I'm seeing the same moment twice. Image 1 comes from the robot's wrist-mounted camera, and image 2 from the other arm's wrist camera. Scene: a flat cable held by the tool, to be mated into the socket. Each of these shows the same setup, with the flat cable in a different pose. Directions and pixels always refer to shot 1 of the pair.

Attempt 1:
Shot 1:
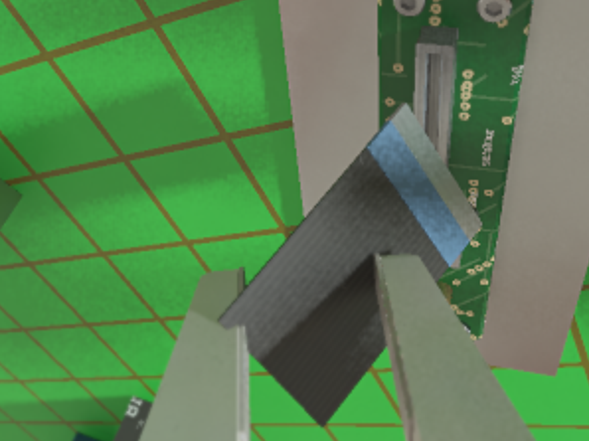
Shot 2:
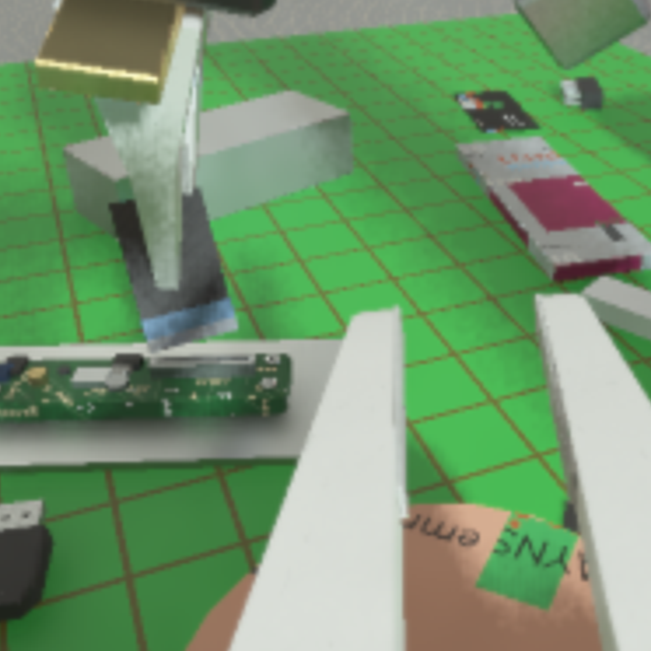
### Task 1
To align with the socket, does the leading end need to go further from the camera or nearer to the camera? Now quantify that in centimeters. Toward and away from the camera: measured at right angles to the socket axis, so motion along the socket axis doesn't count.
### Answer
0.03 cm further
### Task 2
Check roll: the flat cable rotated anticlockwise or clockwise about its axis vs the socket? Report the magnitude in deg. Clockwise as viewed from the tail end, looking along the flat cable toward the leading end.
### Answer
31 degrees anticlockwise
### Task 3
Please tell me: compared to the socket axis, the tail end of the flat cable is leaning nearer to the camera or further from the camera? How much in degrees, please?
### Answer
17 degrees further
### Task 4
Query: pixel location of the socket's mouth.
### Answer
[430, 126]
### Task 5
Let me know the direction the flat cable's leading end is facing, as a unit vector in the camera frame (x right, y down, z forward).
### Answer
[0.62, -0.74, 0.25]

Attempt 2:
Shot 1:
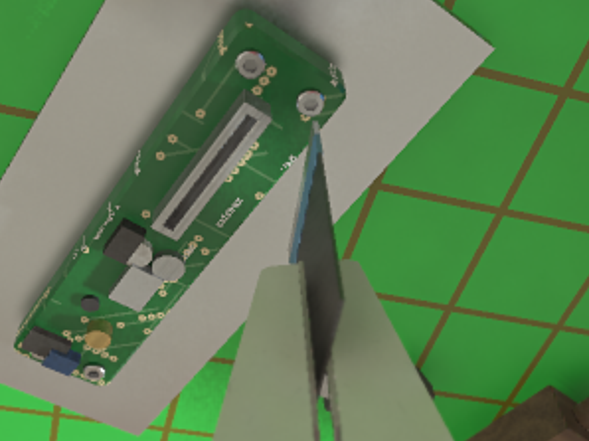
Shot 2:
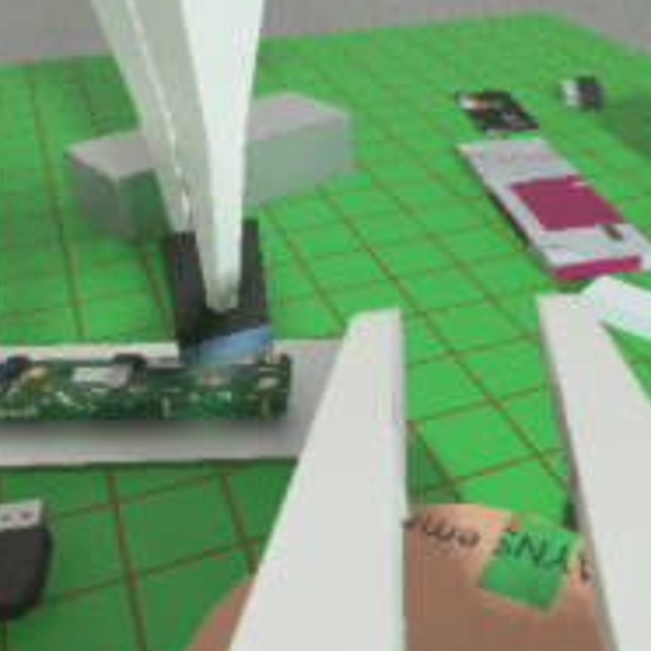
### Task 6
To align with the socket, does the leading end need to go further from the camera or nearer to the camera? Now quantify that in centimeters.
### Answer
0.09 cm further
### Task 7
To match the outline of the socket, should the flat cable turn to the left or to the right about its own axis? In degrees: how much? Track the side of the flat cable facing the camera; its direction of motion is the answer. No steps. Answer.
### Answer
27 degrees right
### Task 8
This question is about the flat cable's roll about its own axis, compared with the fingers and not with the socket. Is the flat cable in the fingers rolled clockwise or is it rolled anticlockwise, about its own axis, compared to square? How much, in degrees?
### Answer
13 degrees clockwise
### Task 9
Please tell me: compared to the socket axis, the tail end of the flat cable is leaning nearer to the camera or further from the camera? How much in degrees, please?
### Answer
0 degrees
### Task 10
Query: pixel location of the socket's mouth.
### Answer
[208, 175]
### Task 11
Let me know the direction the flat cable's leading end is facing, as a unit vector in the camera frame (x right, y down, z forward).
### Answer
[-0.05, -0.66, 0.75]

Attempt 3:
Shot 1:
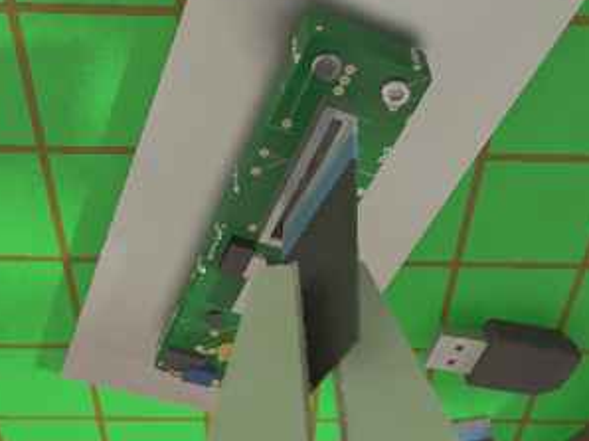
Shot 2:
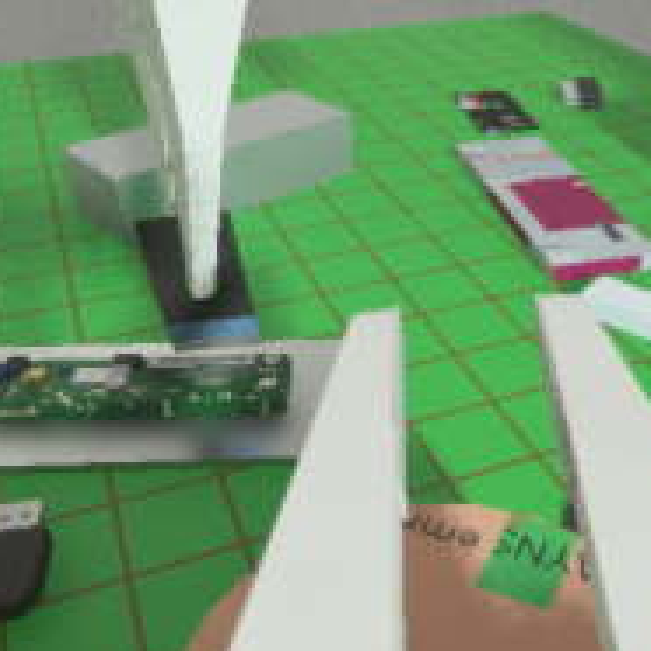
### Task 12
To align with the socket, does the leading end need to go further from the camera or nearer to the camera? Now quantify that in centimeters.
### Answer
0.51 cm further
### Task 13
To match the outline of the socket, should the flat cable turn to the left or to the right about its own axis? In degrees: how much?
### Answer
2 degrees left
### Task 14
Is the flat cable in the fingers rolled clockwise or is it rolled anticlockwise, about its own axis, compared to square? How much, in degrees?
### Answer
28 degrees clockwise
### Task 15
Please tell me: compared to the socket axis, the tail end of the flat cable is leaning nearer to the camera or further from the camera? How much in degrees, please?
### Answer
6 degrees further
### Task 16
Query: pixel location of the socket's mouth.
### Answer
[305, 183]
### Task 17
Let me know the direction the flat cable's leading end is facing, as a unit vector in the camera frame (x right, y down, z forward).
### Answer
[0.04, -0.77, 0.64]

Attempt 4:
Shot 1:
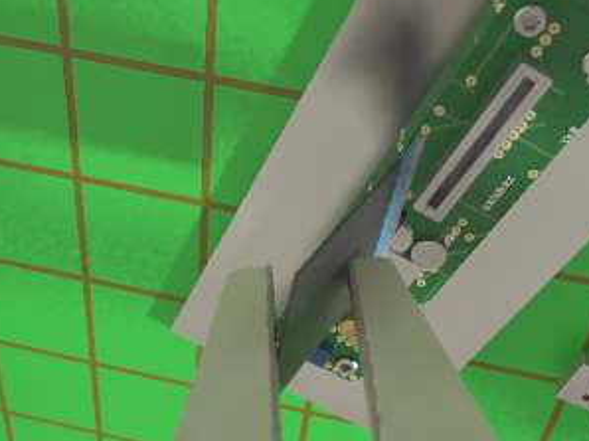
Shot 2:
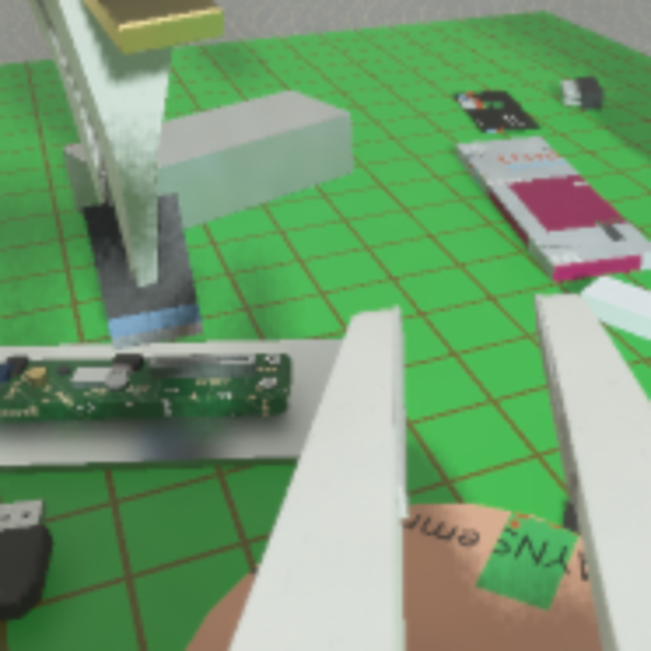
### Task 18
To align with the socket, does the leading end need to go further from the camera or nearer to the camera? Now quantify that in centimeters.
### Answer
0.98 cm nearer
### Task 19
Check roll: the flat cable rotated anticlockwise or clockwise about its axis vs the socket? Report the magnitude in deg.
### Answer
16 degrees anticlockwise
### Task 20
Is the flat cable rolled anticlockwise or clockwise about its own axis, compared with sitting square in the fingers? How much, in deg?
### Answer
16 degrees clockwise
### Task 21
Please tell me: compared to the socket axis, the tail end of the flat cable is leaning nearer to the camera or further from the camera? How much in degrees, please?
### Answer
2 degrees nearer
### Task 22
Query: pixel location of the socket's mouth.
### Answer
[477, 148]
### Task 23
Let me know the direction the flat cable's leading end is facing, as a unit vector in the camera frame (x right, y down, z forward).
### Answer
[0.48, -0.54, 0.69]

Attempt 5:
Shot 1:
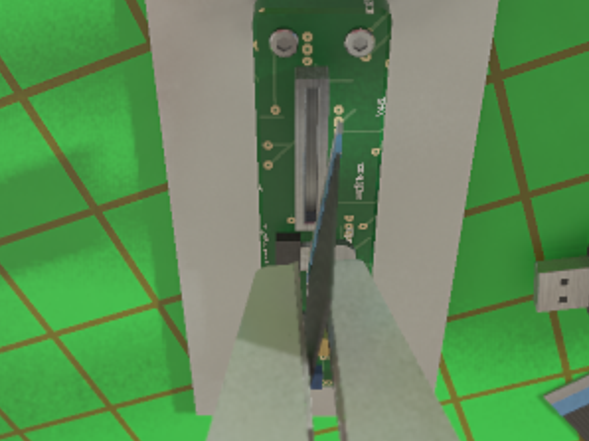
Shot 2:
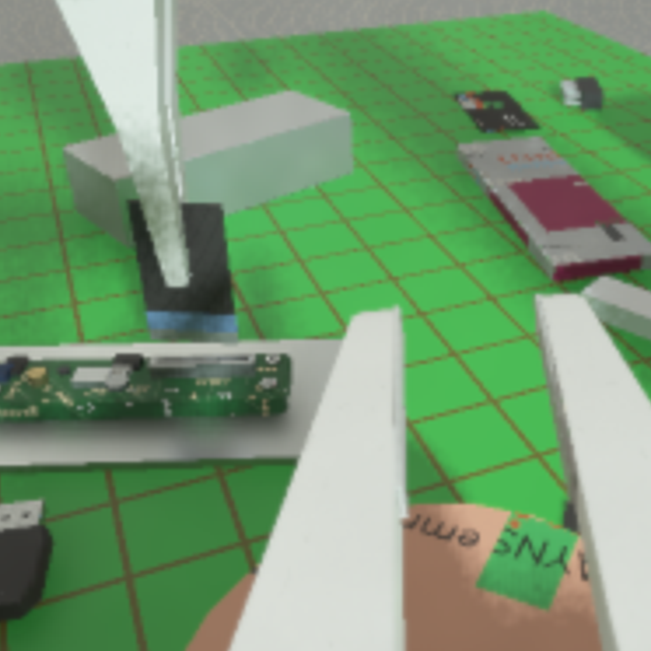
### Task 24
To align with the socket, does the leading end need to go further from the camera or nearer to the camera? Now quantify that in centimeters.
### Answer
0.10 cm nearer
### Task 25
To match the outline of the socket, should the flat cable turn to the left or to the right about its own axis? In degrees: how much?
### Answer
9 degrees left
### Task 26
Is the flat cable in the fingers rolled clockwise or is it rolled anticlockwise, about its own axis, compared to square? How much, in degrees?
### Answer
13 degrees clockwise
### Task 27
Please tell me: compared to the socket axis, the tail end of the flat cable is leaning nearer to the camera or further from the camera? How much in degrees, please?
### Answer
0 degrees
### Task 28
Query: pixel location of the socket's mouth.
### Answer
[311, 160]
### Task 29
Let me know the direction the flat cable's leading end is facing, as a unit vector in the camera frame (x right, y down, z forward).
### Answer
[0.08, -0.65, 0.75]

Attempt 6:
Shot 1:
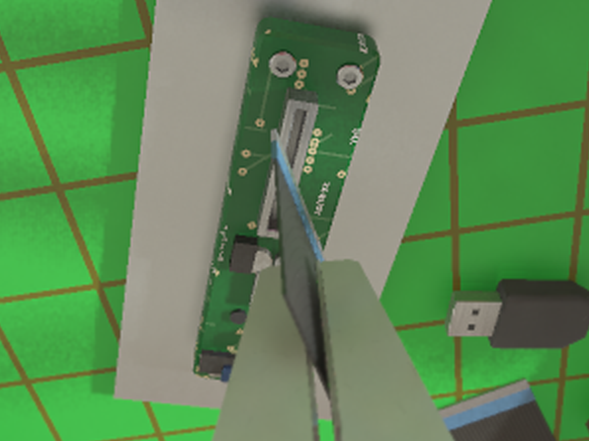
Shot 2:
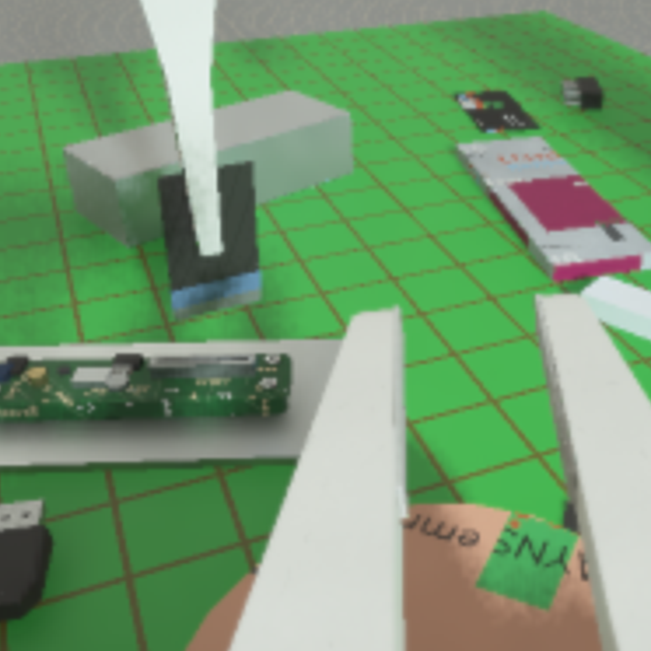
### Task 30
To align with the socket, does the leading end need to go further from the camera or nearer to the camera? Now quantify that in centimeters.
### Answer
0.69 cm further
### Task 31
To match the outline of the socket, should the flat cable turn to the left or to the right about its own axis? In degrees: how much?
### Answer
31 degrees right
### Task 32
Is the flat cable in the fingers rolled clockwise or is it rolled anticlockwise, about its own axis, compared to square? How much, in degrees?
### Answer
14 degrees anticlockwise
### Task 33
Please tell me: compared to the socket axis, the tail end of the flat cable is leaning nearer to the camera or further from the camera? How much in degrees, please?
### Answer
3 degrees nearer
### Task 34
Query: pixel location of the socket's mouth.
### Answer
[286, 173]
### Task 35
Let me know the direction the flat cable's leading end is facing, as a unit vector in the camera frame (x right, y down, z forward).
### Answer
[-0.04, -0.62, 0.78]
